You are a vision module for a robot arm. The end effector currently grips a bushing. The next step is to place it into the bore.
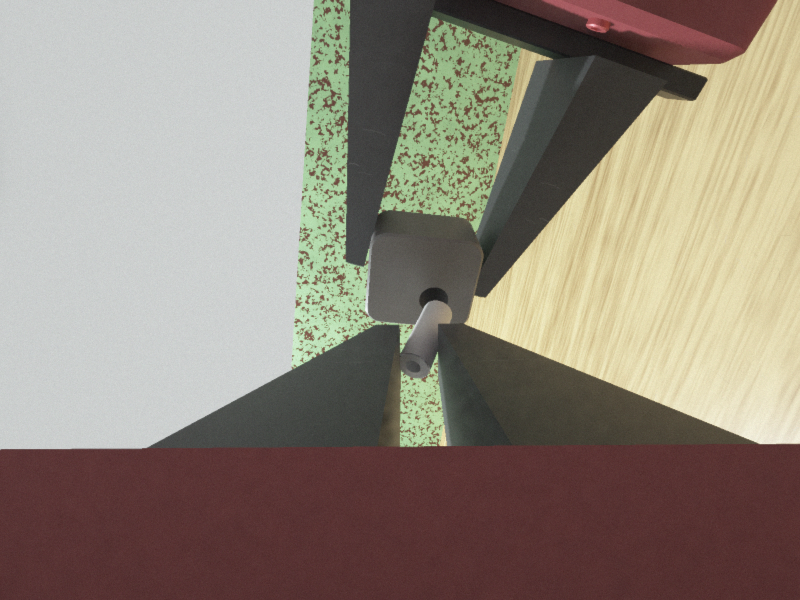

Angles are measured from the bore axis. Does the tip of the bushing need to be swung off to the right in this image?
No.
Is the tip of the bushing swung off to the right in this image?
Yes.
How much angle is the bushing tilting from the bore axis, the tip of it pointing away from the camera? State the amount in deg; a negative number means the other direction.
-1
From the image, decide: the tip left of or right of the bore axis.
Right
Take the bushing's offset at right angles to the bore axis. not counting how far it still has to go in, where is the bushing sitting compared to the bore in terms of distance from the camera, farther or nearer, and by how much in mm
nearer, 1 mm
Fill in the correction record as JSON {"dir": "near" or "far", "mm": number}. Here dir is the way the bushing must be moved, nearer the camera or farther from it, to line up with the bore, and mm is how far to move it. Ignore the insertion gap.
{"dir": "far", "mm": 1}
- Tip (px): (437, 312)
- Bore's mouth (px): (433, 299)
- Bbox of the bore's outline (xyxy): [419, 287, 448, 312]
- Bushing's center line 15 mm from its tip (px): (423, 343)
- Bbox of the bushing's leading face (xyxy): [424, 300, 452, 324]
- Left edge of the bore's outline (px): (419, 301)
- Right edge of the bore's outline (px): (448, 298)
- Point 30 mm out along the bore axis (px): (440, 358)
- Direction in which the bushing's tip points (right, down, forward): [0.35, -0.55, 0.76]
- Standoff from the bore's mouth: 10 mm
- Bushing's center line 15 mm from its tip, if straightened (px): (442, 342)
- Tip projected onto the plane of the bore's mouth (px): (435, 296)
